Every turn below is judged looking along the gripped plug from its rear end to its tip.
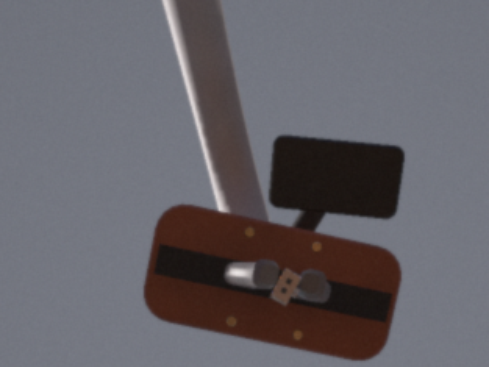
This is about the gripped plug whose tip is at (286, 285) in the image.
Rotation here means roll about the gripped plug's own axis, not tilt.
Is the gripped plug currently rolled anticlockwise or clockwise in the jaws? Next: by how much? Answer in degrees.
18° anticlockwise
